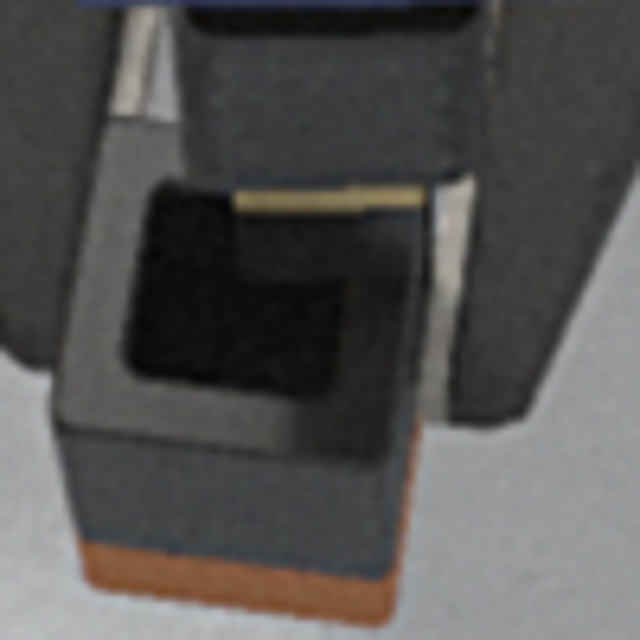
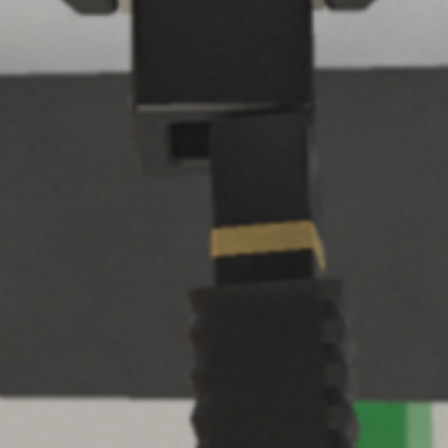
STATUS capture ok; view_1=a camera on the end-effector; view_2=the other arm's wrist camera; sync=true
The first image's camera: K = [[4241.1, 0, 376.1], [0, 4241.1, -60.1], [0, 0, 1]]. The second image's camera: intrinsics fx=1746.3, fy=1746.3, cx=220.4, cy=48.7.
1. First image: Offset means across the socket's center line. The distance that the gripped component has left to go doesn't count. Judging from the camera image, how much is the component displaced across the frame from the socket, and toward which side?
4.3 mm toward the right
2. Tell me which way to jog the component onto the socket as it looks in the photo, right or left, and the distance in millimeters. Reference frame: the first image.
Left, 4.3 millimeters
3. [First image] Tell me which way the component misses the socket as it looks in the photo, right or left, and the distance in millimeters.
Right, 4.3 millimeters
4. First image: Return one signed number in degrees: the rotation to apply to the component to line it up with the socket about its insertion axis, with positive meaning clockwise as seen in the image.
9
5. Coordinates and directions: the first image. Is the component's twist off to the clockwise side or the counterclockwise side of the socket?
counterclockwise
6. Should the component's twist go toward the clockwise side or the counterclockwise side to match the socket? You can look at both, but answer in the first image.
clockwise
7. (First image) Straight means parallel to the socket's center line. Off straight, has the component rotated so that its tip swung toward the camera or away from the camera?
Away from the camera
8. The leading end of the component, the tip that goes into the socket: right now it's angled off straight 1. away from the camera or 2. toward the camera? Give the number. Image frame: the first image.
1
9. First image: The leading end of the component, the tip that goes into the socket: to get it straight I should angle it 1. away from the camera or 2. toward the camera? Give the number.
2
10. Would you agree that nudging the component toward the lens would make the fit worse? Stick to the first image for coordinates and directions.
No
